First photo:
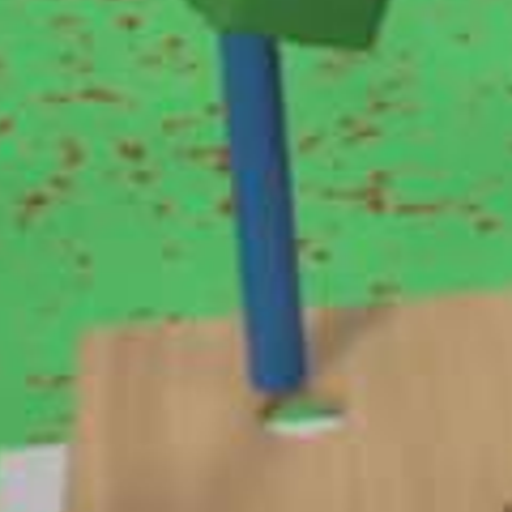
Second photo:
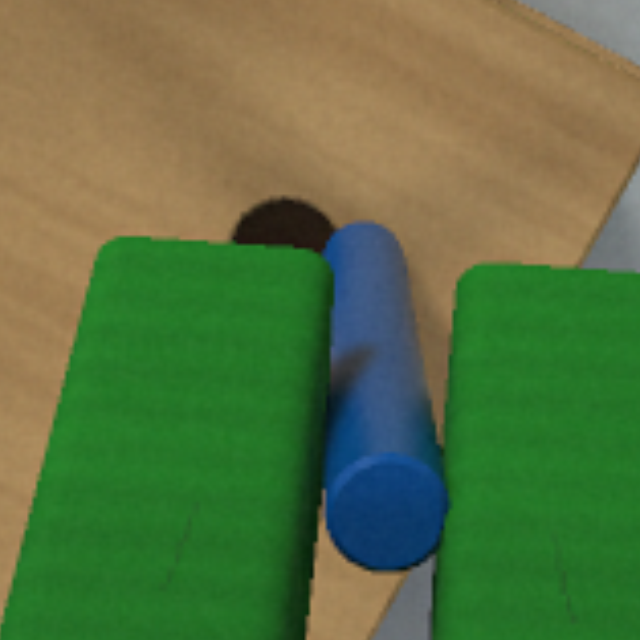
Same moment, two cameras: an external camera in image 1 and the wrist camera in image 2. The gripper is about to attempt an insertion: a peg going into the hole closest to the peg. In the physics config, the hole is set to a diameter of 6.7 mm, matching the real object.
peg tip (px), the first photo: (278, 380)
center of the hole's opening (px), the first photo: (304, 409)
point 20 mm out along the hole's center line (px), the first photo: (284, 185)
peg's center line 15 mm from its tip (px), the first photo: (263, 210)
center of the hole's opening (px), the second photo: (285, 257)
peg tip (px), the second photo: (363, 261)
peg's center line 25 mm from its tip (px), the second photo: (372, 355)
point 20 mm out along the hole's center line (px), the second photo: (261, 320)
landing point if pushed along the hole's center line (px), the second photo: (363, 261)
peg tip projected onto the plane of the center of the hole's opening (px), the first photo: (278, 383)

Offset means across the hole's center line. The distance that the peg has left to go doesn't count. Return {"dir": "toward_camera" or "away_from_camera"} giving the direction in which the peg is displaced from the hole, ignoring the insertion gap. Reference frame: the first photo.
{"dir": "away_from_camera"}

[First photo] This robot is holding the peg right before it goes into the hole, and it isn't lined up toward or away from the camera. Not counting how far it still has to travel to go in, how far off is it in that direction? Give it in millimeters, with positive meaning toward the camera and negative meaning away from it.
-4.2 mm

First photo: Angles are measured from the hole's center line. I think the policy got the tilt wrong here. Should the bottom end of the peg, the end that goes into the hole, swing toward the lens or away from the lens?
away

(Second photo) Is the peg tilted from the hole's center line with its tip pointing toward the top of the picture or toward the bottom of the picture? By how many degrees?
1 degree up
